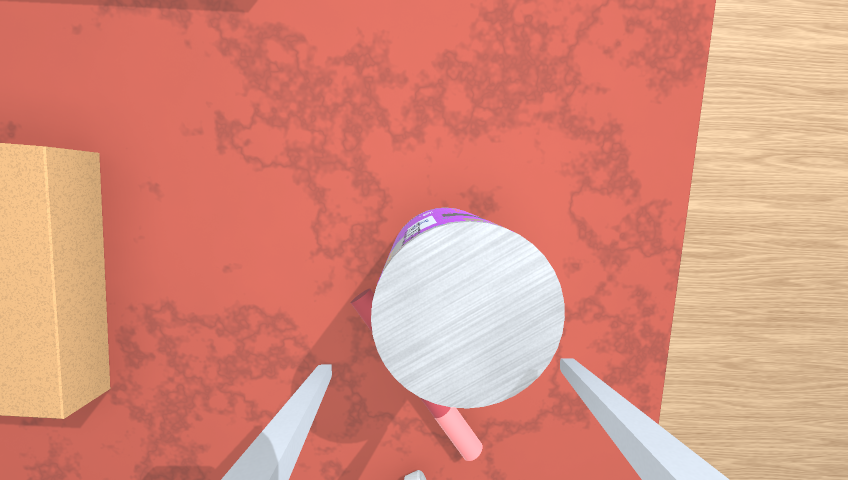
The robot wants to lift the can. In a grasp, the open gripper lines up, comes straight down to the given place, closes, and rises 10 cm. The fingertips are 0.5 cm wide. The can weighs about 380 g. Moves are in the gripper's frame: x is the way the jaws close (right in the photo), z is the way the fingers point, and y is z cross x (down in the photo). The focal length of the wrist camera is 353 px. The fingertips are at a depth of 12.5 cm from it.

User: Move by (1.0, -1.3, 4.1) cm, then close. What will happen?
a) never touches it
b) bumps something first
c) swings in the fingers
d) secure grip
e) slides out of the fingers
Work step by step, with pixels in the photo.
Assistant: Open fingertips: (372, 298) and (546, 294)
Their height above the table: 8.0 cm
Way in: clear.
The fingers overlap it by 3.0 cm from their tips.
Width at the pads: 7.3 cm
Once gripped, the pads press on it head-on.
Weight: about 380 g
Center of mass: (453, 281), 0.2 cm horizontally from the middle of where it's gripped
The pads can hold that.
Answer: d

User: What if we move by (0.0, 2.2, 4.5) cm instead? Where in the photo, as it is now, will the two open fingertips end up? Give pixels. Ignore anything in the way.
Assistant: (355, 365) and (521, 361)

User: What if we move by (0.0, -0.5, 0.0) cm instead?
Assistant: (330, 356) and (560, 350)

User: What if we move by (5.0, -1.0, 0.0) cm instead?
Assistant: (473, 338) and (700, 333)

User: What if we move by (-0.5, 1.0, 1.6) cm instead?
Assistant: (329, 373) and (531, 367)
